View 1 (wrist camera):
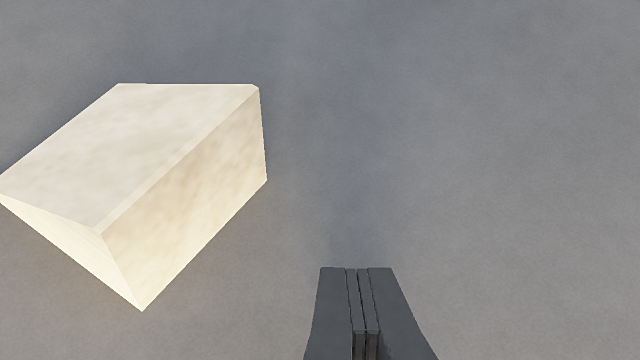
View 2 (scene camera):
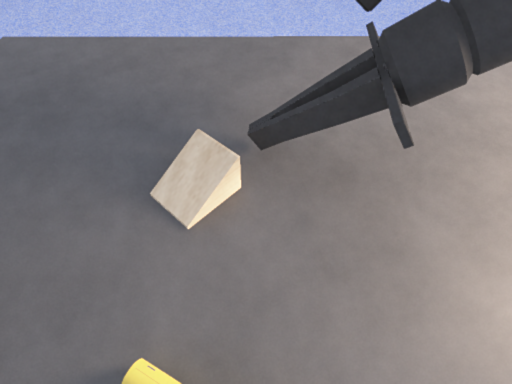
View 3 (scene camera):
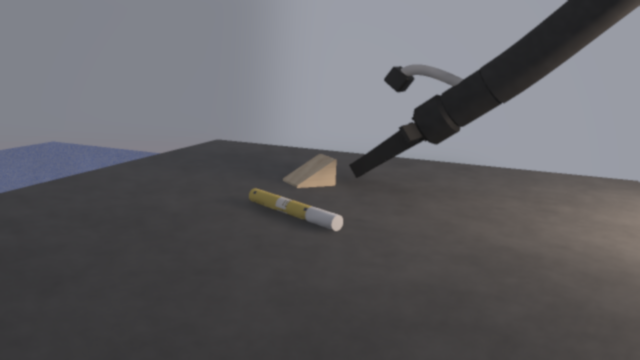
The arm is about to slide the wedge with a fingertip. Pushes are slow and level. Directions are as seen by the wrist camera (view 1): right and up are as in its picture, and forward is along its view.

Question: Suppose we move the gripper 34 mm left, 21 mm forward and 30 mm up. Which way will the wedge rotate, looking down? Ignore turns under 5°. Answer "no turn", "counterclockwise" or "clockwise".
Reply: counterclockwise
